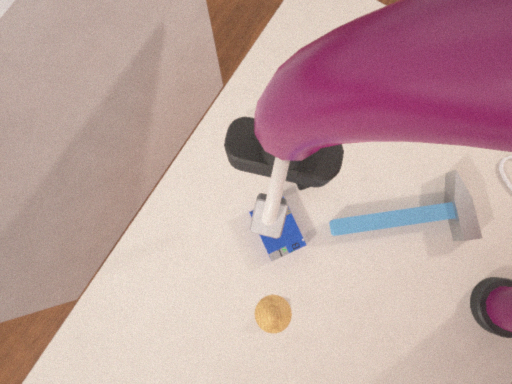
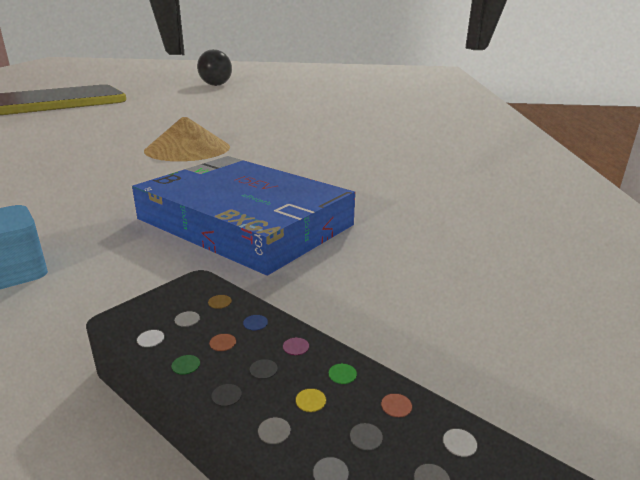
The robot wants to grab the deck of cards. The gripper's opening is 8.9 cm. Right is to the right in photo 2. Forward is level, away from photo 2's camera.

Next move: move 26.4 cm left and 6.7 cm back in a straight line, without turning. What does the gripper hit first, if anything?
Nothing
